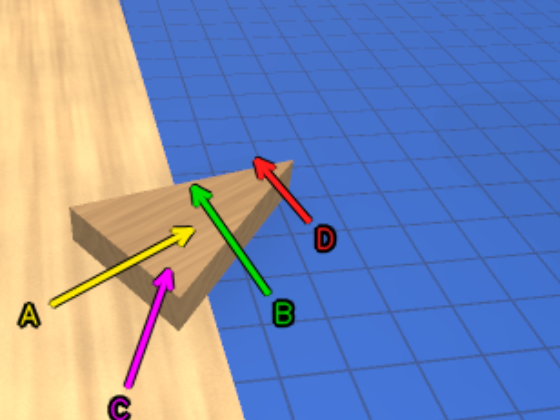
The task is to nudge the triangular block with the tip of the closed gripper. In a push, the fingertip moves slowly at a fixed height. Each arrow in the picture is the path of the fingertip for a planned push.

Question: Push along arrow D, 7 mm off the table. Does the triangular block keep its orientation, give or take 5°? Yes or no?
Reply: No
